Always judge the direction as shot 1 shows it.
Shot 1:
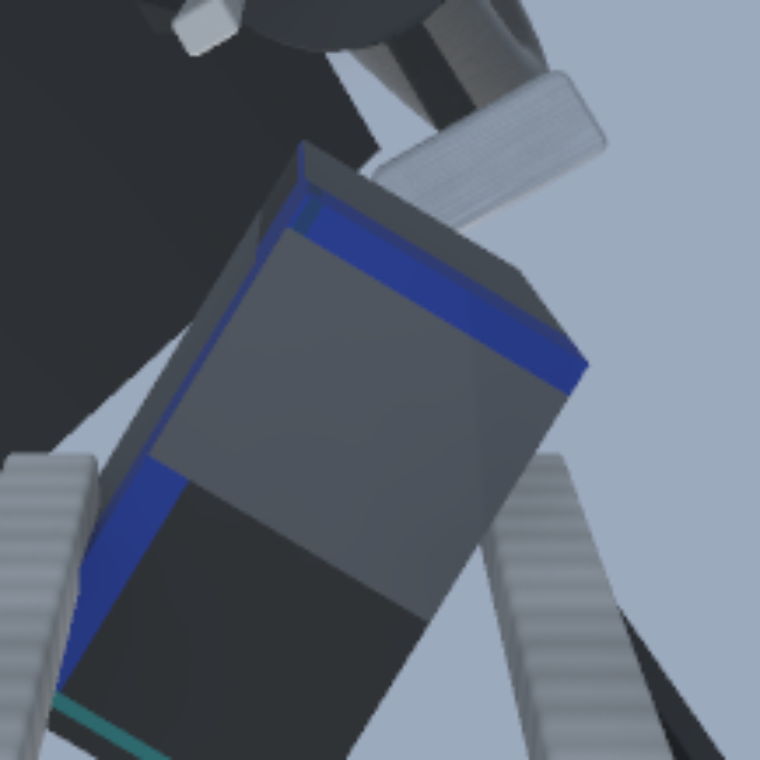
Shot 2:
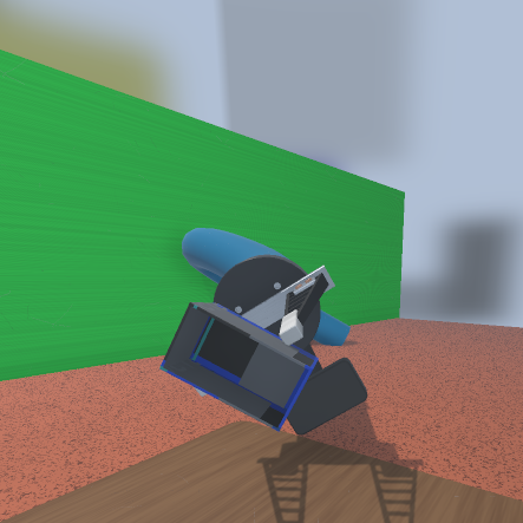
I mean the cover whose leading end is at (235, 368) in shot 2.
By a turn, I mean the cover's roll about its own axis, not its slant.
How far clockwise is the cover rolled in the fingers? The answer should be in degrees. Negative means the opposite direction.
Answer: 31

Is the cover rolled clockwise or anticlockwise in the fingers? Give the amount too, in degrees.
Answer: 31° clockwise

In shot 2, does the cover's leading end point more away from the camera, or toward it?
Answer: toward
